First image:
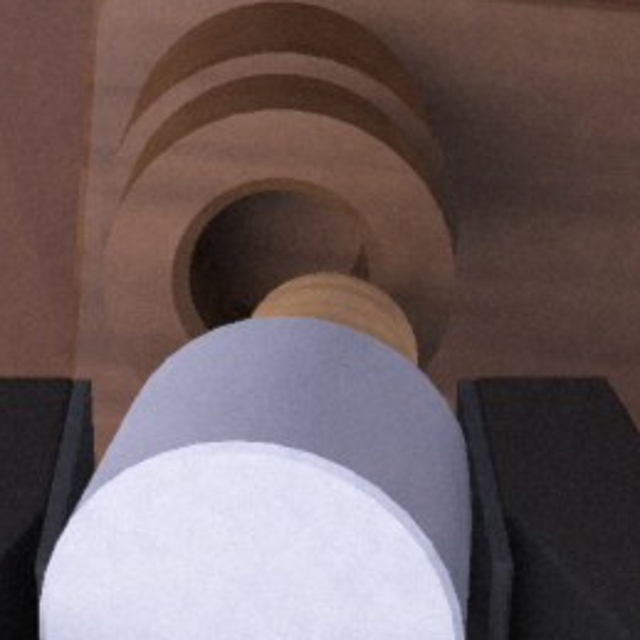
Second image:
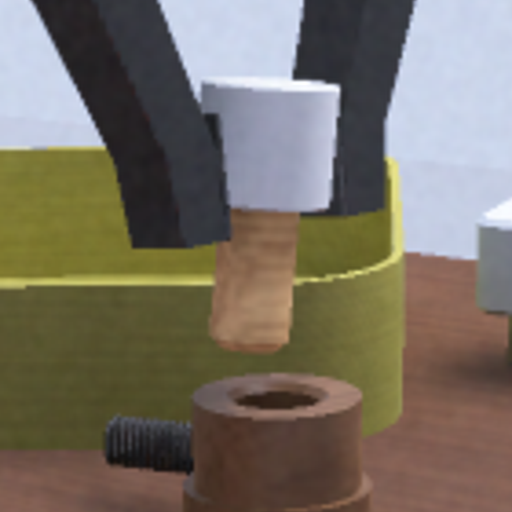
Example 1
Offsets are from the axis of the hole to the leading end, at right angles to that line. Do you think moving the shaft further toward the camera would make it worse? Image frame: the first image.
No

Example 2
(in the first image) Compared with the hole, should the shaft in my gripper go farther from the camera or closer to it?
It should go closer to the camera.

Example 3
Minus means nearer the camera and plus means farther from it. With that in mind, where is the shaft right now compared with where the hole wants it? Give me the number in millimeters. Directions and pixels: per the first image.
+3.1 mm

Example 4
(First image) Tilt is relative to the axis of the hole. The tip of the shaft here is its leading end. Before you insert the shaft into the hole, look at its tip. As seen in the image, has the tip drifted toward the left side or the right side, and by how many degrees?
The right side, 7 degrees

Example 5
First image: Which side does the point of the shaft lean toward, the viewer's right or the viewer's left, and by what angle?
The viewer's right, 7°

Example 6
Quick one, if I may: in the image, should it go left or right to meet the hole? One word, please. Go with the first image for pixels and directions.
left

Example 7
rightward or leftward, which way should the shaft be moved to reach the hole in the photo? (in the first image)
leftward

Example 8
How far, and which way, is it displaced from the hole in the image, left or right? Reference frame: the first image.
4.4 mm right
